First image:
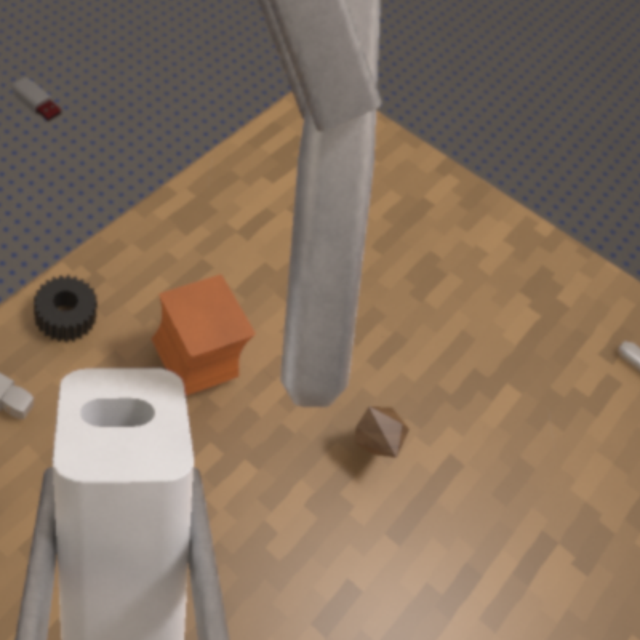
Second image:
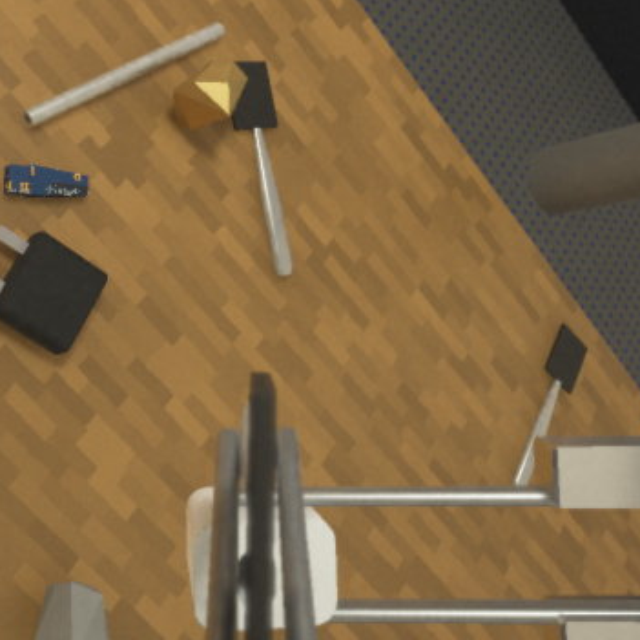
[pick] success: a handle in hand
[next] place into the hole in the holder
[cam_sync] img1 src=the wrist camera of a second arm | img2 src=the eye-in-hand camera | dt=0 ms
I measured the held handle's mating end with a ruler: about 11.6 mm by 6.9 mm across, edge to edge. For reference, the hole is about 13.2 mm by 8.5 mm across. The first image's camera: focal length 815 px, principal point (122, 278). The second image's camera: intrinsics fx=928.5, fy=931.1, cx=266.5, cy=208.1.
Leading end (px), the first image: (312, 401)
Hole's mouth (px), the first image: (117, 412)
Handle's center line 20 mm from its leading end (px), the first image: (322, 295)
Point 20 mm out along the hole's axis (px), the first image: (117, 312)
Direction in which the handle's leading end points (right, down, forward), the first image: [0.00, 0.93, 0.36]
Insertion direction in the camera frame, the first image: [0.00, 0.89, 0.46]
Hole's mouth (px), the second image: (256, 579)
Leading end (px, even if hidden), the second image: (256, 423)
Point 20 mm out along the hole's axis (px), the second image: (267, 605)
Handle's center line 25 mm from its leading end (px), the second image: (257, 436)
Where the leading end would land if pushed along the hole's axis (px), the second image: (255, 422)
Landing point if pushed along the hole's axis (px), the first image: (310, 412)
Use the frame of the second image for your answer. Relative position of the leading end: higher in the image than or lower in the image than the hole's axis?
Higher
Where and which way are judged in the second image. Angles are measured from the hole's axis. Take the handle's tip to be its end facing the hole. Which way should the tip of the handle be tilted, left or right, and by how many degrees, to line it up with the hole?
Left, 6 degrees
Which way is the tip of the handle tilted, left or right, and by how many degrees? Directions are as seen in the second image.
Right, 6 degrees
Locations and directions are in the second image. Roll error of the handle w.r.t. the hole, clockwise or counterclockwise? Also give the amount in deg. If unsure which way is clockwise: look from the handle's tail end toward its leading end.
2° clockwise
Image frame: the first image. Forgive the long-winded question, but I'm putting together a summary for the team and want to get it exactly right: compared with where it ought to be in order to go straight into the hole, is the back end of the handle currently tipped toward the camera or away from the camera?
Away
